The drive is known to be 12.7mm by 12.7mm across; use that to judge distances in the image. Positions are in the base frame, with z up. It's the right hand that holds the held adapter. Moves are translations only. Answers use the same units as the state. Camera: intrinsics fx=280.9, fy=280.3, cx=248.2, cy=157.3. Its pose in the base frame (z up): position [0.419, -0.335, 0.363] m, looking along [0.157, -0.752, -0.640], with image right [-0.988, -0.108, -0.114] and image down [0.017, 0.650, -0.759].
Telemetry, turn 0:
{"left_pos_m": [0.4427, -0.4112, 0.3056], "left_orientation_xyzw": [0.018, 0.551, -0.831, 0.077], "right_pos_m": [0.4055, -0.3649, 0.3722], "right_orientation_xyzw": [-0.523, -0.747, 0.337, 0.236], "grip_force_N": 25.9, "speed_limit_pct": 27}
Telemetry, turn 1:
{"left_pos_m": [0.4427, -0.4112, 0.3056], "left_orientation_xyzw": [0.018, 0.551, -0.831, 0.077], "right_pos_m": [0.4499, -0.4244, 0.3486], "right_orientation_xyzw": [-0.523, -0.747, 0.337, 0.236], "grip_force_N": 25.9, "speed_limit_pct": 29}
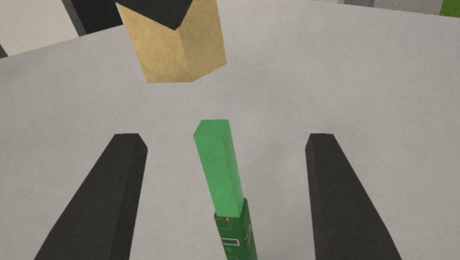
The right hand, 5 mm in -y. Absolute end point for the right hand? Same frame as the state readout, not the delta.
[0.4499, -0.4294, 0.3486]

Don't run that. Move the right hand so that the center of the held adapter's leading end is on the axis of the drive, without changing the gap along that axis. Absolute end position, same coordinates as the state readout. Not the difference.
[0.4484, -0.4313, 0.3486]
